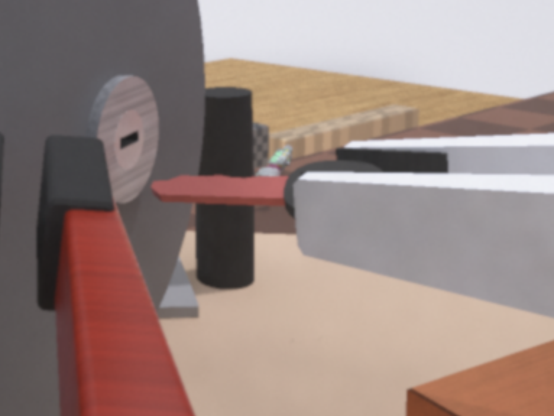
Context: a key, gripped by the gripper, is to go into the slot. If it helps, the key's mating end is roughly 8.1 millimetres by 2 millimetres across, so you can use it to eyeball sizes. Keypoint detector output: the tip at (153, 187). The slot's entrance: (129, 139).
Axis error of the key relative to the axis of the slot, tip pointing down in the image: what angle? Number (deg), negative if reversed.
7
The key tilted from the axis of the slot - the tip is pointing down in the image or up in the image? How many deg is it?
Down, 7°
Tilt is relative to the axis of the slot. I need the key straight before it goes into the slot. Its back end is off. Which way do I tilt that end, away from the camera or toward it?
Toward the camera.
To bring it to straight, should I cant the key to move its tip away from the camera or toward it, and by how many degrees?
Tip away from the camera, 5°
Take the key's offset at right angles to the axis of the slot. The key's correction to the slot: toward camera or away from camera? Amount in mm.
Toward camera, 3 mm.
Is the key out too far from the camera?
Yes
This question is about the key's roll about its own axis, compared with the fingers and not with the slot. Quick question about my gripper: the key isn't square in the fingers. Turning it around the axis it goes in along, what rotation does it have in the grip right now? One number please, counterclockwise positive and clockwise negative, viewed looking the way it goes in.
18°
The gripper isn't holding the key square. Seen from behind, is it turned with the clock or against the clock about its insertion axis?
It's turned against the clock.
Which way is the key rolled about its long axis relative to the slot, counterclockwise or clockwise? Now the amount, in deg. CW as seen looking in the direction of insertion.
Counterclockwise, 18°
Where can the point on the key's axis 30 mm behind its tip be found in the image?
(288, 190)
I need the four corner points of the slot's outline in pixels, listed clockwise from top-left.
(119, 138), (138, 129), (138, 141), (120, 150)
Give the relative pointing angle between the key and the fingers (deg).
10°
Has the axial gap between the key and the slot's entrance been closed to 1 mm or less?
No
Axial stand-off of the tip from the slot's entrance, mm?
6 mm
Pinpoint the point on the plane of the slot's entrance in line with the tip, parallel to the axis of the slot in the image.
(129, 183)
